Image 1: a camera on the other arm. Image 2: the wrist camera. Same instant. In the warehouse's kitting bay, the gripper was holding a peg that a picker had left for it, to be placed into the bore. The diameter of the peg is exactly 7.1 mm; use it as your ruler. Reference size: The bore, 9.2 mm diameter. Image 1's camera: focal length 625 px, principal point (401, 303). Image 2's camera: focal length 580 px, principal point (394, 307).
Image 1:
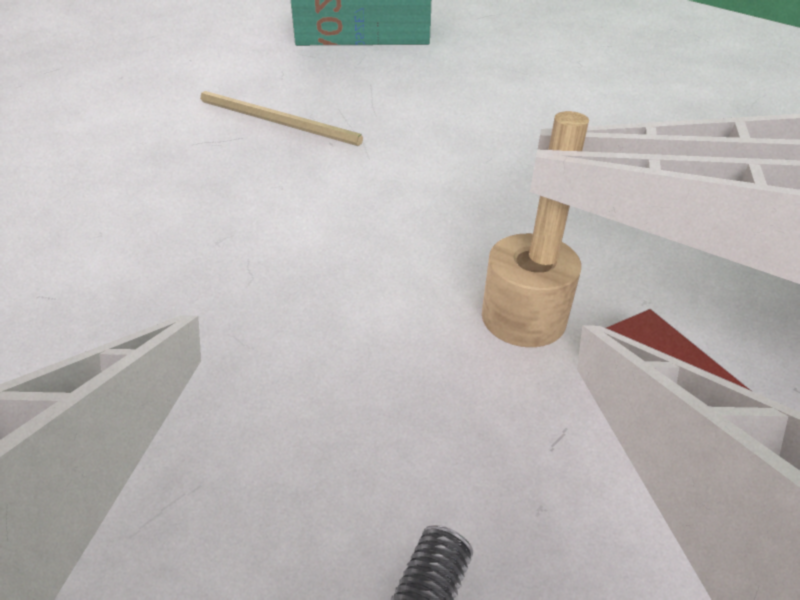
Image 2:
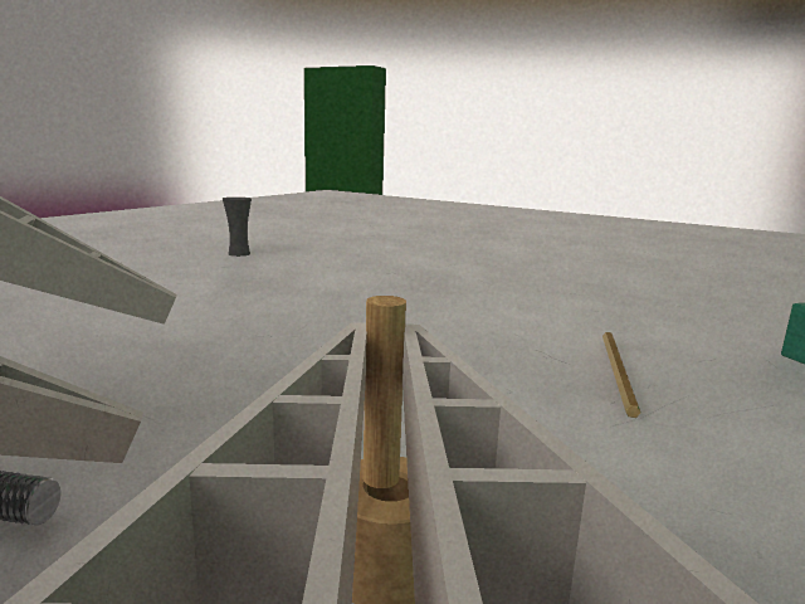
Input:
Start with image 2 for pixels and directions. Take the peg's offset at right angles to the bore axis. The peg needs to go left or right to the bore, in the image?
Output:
Right

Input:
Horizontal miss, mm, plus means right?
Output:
-1.8 mm

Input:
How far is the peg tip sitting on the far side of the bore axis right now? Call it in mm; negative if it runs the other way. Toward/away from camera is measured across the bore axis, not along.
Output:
-1.8

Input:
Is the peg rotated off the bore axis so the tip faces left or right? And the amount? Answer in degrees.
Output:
0°

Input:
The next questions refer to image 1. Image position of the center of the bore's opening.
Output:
(535, 259)

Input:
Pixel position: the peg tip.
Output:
(543, 255)

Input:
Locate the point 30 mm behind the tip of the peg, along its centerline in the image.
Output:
(566, 143)

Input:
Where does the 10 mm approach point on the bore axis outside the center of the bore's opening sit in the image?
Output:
(541, 226)

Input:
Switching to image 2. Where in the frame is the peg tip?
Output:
(381, 477)

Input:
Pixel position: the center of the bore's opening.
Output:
(390, 485)

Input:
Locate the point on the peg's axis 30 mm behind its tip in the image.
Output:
(385, 331)

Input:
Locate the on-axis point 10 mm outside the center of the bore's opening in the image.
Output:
(391, 440)

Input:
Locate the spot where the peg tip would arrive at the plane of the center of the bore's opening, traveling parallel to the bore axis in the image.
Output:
(380, 490)

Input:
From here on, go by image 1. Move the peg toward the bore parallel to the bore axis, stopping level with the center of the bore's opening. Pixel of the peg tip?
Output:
(541, 264)

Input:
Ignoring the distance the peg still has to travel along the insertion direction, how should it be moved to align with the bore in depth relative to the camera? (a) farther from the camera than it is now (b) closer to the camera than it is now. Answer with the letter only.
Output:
a

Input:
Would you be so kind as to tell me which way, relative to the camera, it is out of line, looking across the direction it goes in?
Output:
Toward the camera
